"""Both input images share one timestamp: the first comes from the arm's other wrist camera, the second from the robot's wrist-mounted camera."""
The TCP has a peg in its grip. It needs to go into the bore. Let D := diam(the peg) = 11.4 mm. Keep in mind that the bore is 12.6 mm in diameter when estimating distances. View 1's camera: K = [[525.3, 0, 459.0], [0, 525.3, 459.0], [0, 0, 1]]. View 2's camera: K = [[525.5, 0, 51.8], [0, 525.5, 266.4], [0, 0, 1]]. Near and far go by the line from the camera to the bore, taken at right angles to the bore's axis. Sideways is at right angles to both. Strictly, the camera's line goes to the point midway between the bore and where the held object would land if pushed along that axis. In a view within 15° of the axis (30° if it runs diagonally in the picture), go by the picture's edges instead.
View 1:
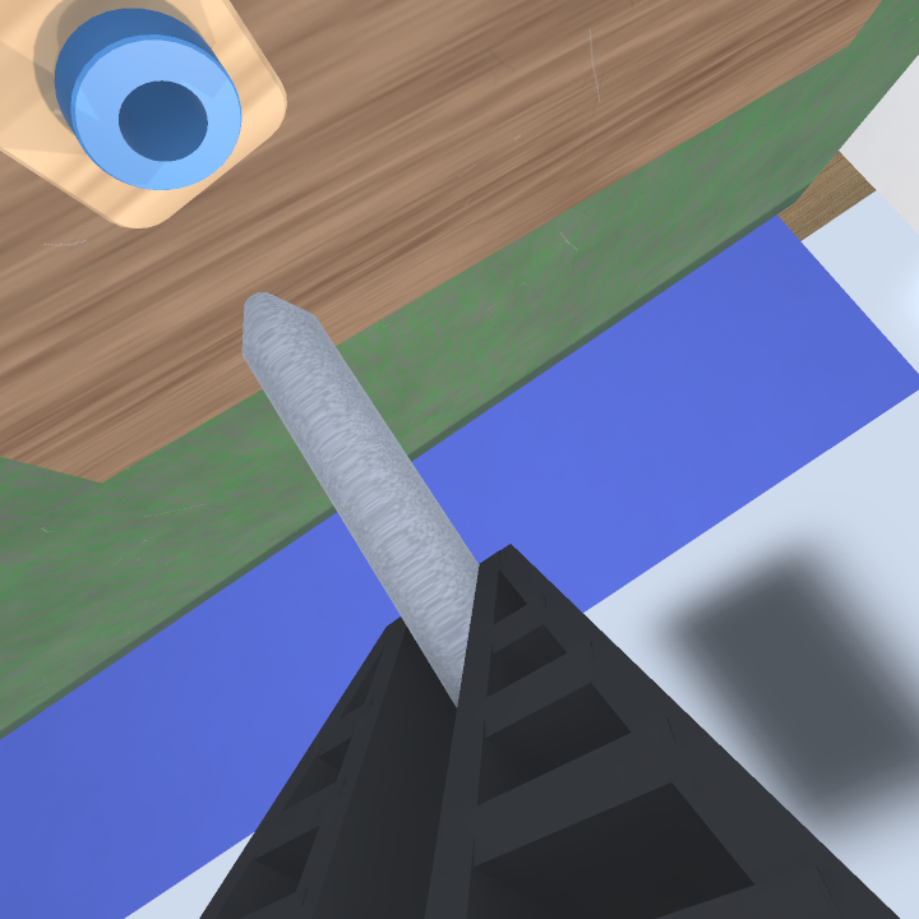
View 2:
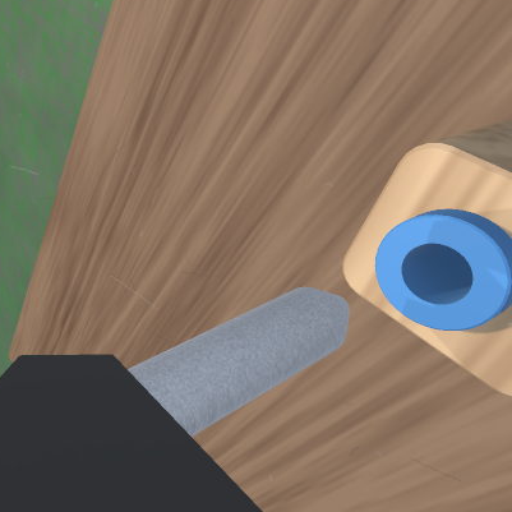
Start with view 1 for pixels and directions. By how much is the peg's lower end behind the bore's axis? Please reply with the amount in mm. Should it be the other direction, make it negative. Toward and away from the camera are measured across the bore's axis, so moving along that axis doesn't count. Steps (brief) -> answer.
View 1: tip at (258, 302), bore at (165, 123)
View 2: tip at (337, 306), bore at (435, 274)
Let g be the gap along the axis, d the offset away from view 1's camera, and s the offset to the right in view 1
s ≈ -2.4 mm
In view 1 it looks 22.0 mm out along the axis: 0.64 g + 0.77 d + 0.01 s = 22.0
In view 2 it looks -2.6 mm across the axis (down is positive): -0.99 d + 0.16 s = -2.6
Solving: g = 31.7 mm, d = 2.2 mm
Answer: 2.2
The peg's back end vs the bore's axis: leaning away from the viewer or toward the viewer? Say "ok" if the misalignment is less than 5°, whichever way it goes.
ok
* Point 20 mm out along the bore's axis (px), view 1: (228, 223)
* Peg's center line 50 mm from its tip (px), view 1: (452, 608)
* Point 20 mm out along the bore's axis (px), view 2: (377, 304)
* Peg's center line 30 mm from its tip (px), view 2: (212, 373)
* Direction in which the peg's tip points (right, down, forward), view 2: [0.84, -0.28, 0.46]
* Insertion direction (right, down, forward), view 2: [0.85, -0.26, 0.45]
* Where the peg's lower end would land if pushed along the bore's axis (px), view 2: (435, 258)
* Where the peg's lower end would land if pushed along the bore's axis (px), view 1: (158, 143)
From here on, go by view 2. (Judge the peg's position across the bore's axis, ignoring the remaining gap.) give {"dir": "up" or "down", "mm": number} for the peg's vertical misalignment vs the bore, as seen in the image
{"dir": "up", "mm": 2.6}
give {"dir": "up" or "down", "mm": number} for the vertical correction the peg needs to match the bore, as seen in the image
{"dir": "down", "mm": 2.6}
